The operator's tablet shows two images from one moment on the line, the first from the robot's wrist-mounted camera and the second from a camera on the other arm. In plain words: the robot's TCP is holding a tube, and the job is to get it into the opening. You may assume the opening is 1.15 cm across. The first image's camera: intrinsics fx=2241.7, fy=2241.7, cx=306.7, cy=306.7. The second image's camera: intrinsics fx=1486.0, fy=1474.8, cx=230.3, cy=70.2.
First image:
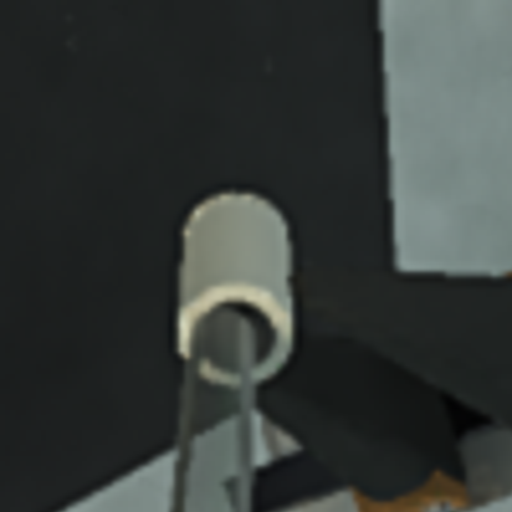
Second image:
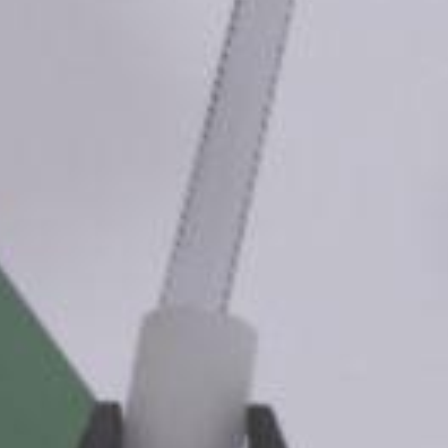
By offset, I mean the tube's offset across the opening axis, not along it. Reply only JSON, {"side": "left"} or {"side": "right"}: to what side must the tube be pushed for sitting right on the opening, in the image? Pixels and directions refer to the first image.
{"side": "right"}
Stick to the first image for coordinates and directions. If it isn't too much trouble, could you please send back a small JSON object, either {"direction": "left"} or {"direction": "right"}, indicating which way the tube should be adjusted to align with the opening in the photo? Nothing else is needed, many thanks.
{"direction": "right"}
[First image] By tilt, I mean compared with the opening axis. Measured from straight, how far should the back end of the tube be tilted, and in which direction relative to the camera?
8°, away from the camera
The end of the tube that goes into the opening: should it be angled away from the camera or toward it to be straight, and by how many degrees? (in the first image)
Toward the camera, 8°
